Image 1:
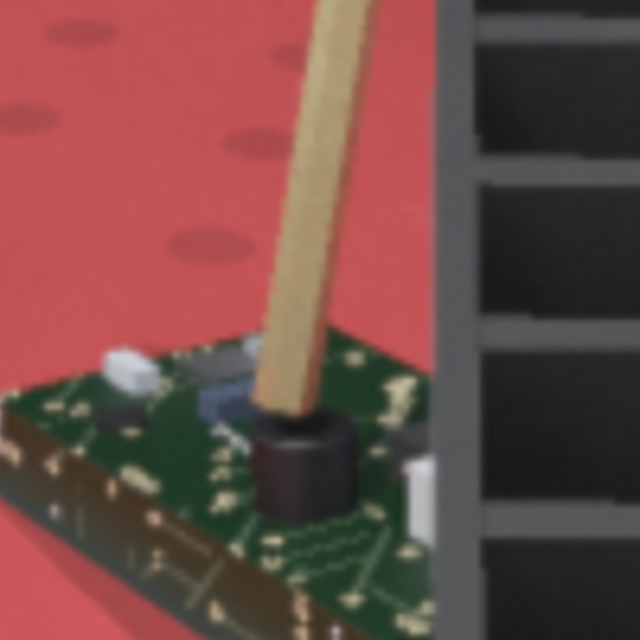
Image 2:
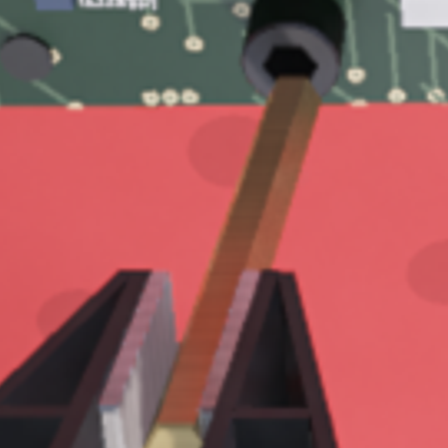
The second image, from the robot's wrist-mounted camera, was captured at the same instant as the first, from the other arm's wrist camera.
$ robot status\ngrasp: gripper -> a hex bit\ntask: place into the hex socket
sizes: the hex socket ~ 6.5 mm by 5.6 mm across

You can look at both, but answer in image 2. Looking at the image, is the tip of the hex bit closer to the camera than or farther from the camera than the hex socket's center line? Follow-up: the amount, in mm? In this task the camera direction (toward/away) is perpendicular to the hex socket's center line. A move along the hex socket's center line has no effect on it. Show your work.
Image 2: tip at (294, 99), hex socket at (290, 66)
Image 1: tip at (282, 408), hex socket at (303, 424)
Let g be the gap along the axis, d the offset away from image 2's camera, and s the offset to the right in image 2
s ≈ 1.1 mm
In image 2 it looks 3.4 mm out along the axis: 0.6 g + 0.8 d = 3.4
In image 1 it looks 1.6 mm out along the axis: 0.94 g - 0.11 d - 0.34 s = 1.6
Solving: g = 2.4 mm, d = 2.5 mm
Answer: 2.5 mm farther
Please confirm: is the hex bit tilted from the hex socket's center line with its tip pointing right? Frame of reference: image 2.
yes
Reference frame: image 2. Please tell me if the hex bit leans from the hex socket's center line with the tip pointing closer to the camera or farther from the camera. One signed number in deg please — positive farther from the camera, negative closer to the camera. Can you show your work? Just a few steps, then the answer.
If it were straight, the hex bit would be seen about 38° from end-on
It's seen about 25° from end-on
Its tail end leans 38 - 25 = 13° closer to the camera, so its tip points farther from the camera
Answer: 13
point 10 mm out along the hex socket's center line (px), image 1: (300, 329)
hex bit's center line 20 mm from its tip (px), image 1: (314, 212)
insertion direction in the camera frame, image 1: [0.03, 0.99, 0.13]
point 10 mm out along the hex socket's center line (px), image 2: (281, 121)
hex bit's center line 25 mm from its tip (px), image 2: (262, 198)
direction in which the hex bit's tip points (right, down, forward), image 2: [0.02, -0.51, 0.86]
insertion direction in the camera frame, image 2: [0.01, -0.70, 0.71]
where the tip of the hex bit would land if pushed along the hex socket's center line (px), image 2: (297, 86)
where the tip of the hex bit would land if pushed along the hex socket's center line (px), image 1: (283, 431)
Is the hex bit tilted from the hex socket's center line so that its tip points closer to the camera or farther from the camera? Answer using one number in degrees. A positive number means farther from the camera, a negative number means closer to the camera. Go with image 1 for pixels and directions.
-8
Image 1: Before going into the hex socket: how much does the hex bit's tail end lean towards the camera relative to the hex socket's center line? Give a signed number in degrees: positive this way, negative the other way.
-8
